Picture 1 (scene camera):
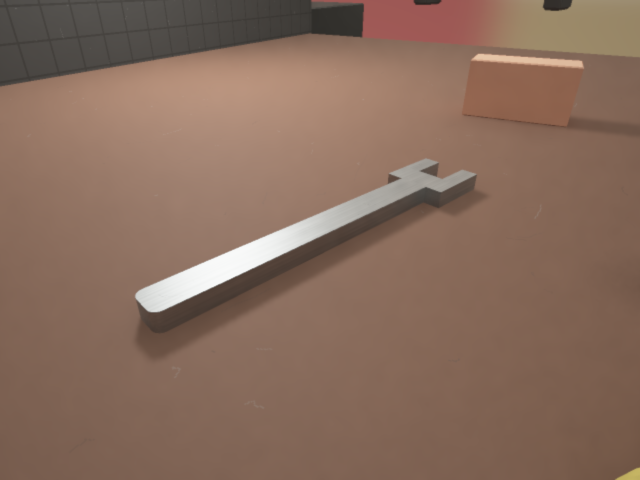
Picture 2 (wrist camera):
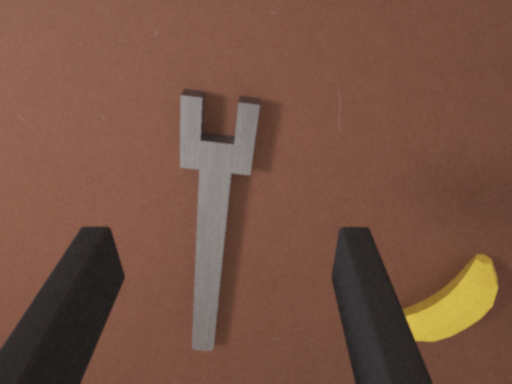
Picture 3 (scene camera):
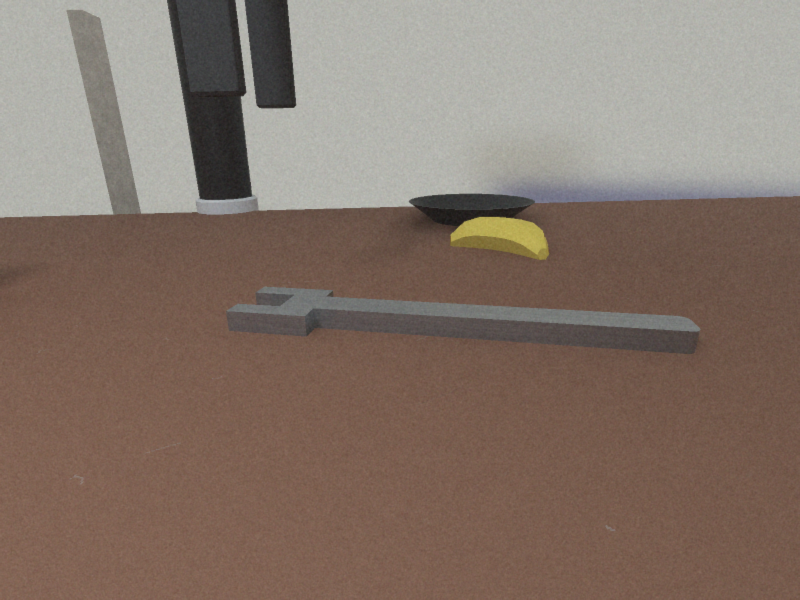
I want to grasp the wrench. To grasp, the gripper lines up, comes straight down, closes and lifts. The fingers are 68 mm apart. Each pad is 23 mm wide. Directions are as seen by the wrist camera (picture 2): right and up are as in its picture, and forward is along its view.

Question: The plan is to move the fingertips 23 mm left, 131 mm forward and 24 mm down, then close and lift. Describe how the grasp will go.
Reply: The fingers miss it, and close on air.

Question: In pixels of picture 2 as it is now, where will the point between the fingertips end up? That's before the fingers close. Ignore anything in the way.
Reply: (209, 254)

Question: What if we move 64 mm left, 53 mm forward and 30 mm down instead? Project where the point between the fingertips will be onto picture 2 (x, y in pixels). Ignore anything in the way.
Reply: (99, 296)

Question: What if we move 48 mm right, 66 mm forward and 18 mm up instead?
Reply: (332, 193)

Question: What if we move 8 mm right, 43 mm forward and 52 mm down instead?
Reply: (252, 352)

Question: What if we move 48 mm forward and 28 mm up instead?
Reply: (235, 172)

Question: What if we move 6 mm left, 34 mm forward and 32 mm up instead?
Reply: (220, 160)

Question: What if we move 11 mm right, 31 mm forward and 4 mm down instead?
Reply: (260, 248)

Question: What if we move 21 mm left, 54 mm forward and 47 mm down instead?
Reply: (192, 331)
